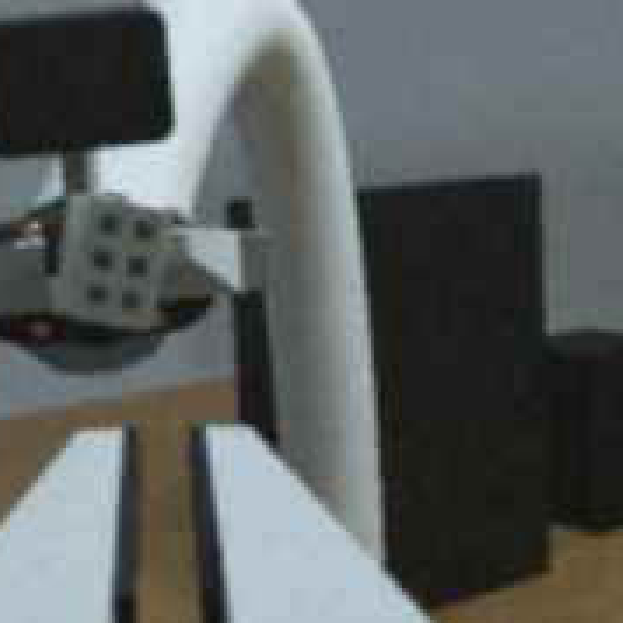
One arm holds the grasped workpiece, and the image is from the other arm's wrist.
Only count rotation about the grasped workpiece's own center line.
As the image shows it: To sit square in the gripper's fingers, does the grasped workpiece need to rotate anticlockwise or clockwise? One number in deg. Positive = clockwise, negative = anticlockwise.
-16

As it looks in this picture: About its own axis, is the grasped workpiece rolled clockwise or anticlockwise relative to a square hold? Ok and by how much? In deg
Clockwise, 16 deg

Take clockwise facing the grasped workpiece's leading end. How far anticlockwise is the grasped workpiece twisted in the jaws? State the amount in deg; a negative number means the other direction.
-16

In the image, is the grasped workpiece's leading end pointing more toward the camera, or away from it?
Toward

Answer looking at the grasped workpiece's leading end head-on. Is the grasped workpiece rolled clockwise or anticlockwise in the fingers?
Clockwise
